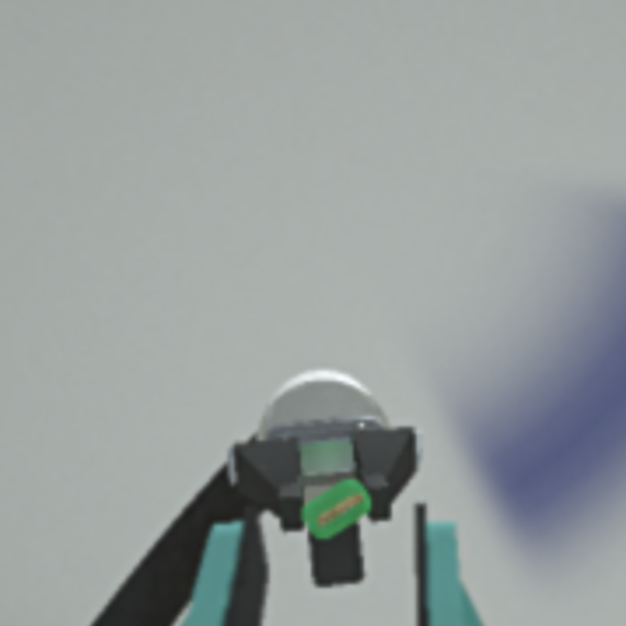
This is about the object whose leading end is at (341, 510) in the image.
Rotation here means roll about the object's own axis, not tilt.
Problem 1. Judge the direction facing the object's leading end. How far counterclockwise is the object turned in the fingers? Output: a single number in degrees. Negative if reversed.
26
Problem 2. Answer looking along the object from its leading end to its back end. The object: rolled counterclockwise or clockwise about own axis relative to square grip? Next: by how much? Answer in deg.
26° counterclockwise
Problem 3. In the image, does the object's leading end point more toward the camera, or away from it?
Toward
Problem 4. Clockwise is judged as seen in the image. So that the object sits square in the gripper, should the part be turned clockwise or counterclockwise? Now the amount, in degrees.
26° clockwise
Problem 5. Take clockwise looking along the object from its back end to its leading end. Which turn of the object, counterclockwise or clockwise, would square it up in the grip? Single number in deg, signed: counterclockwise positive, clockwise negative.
26
